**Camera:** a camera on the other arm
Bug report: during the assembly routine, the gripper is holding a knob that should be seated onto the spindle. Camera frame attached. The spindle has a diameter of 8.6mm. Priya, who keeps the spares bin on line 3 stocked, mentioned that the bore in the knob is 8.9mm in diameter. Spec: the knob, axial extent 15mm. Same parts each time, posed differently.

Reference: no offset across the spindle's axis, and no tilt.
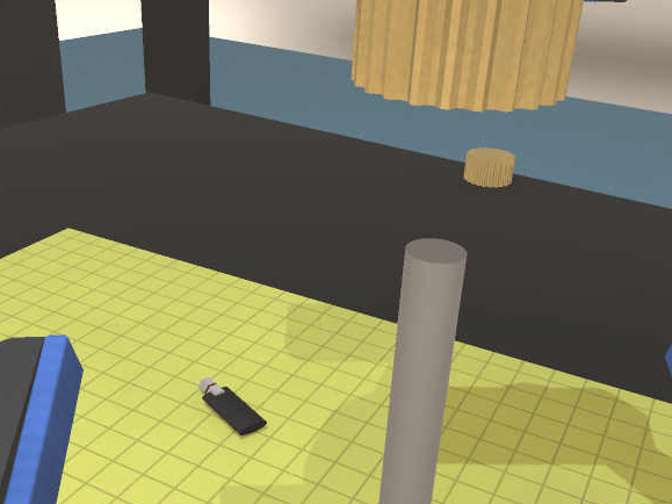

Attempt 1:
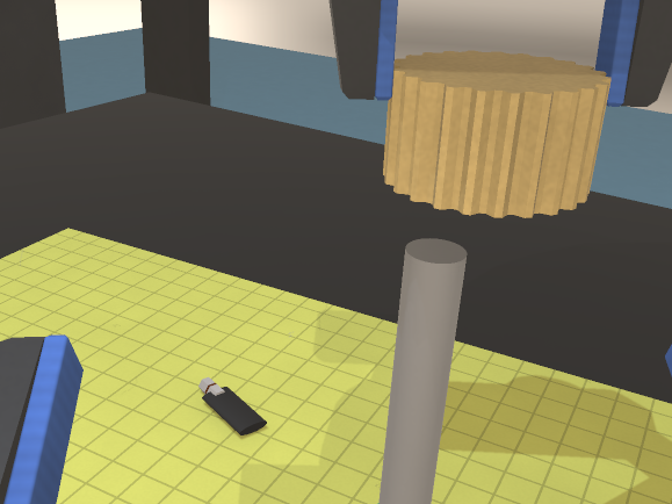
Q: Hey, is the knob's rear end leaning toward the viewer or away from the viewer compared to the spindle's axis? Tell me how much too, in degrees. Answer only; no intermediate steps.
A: away, 0.5°
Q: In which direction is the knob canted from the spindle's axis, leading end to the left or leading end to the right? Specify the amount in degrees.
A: right, 0.9°
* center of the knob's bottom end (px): (483, 181)

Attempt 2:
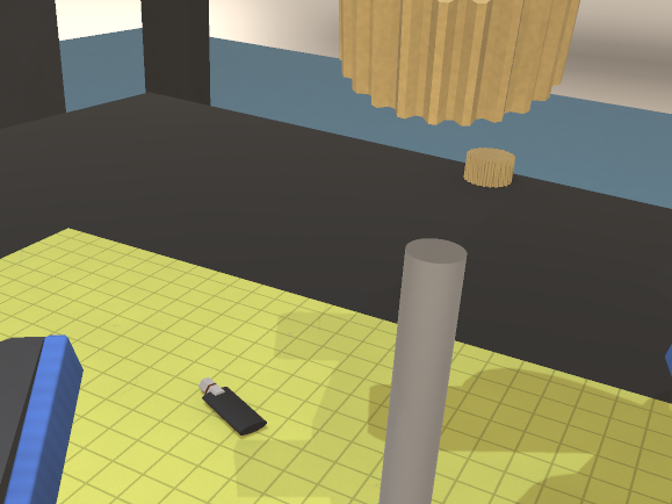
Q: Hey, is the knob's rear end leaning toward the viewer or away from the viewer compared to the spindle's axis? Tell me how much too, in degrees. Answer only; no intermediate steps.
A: toward, 22.7°
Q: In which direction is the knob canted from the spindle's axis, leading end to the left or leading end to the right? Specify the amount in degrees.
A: right, 0.4°
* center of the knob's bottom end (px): (450, 57)

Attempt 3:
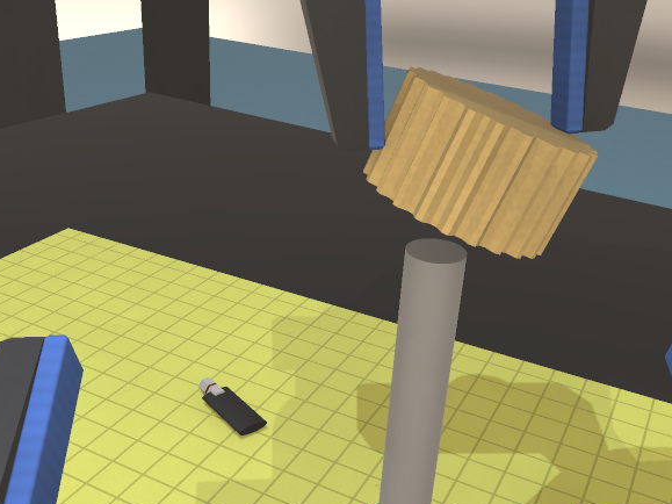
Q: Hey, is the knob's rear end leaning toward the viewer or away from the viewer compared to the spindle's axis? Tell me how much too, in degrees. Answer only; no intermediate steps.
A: away, 5.6°
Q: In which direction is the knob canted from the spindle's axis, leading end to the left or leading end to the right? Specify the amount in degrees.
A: left, 18.9°
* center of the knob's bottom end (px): (452, 207)

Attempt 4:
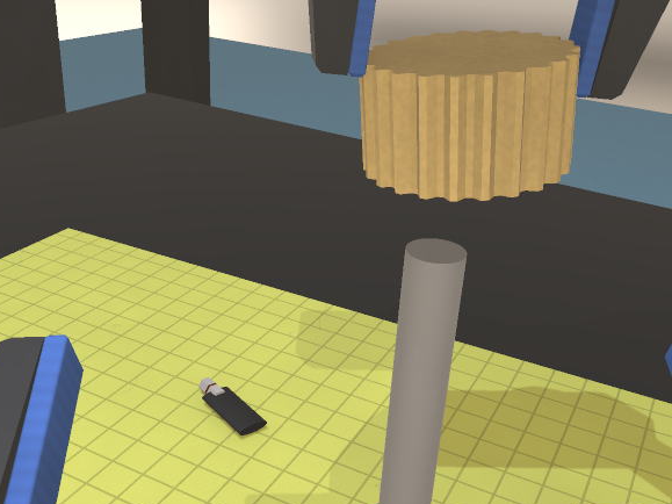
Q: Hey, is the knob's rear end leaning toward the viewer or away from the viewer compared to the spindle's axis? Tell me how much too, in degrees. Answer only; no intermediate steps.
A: toward, 1.9°
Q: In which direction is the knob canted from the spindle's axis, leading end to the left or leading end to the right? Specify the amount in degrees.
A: right, 6.3°
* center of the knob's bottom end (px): (464, 163)

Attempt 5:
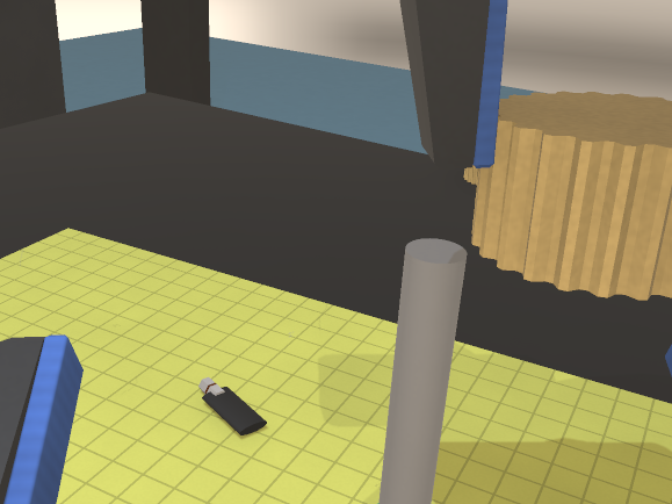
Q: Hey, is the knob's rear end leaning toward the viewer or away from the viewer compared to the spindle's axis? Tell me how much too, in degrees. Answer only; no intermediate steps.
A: away, 2.4°
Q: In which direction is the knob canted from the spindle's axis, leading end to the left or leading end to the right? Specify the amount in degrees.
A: right, 2.1°
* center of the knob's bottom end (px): (594, 248)

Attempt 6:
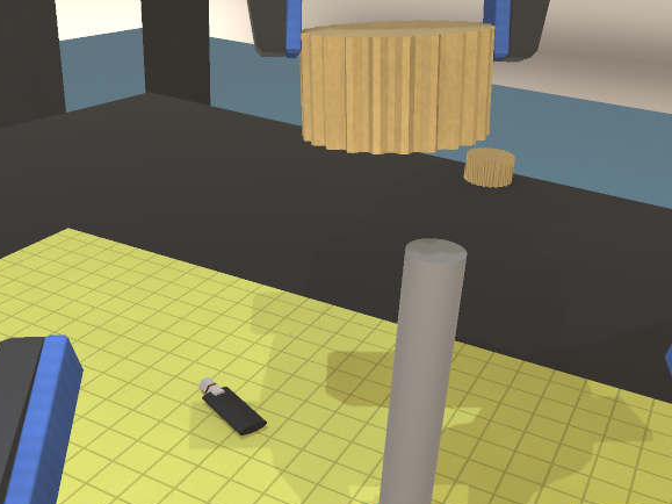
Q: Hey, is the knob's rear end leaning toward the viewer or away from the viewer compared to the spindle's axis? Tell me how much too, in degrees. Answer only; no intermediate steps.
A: away, 3.8°
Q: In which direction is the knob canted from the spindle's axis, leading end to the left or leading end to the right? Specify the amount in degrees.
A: right, 4.8°
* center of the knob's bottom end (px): (394, 133)

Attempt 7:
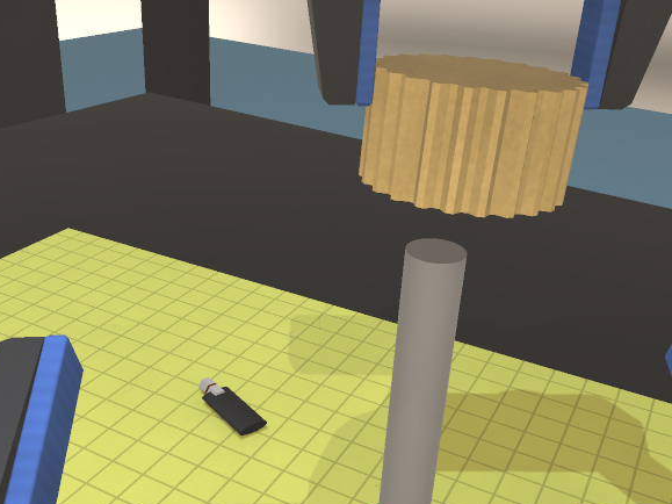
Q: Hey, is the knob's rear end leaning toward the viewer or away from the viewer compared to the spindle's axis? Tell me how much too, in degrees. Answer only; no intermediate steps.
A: away, 3.2°
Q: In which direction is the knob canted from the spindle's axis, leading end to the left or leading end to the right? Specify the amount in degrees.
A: left, 1.5°
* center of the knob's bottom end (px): (459, 183)
